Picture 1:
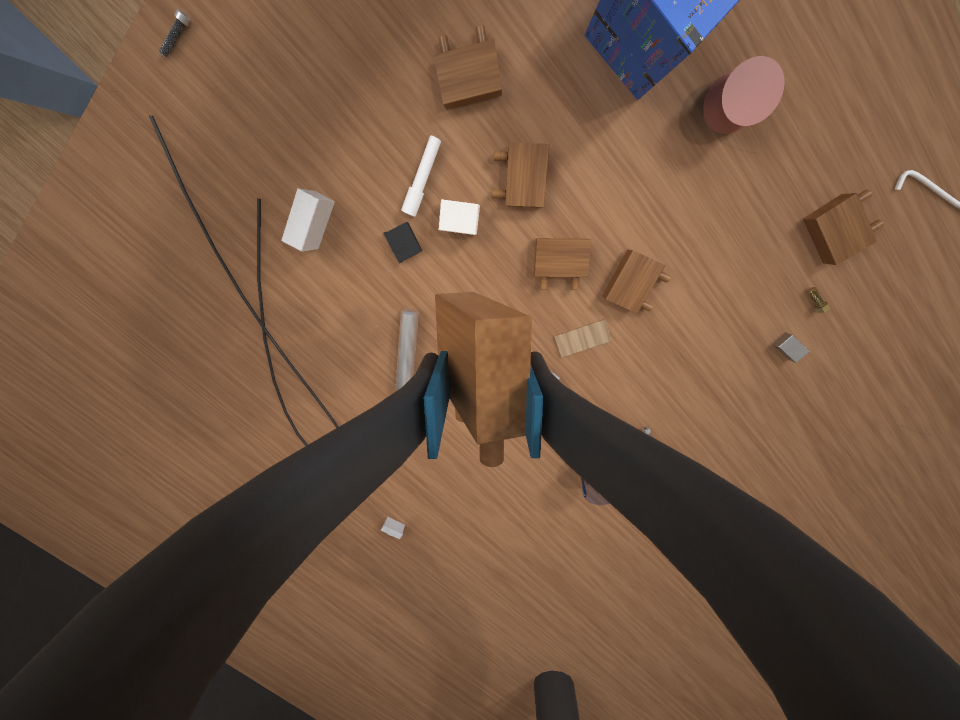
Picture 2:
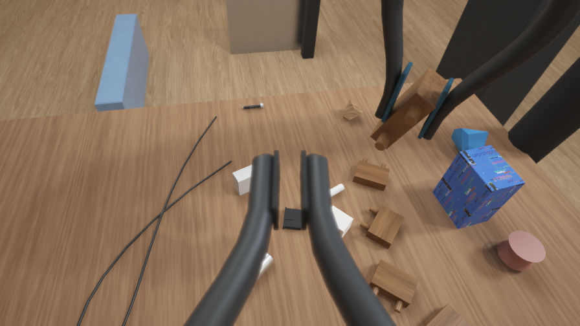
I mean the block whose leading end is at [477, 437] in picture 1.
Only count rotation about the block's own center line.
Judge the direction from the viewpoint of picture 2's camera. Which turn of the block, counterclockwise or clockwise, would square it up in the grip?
counterclockwise

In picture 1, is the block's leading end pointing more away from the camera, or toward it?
away

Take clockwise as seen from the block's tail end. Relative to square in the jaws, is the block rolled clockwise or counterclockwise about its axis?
counterclockwise
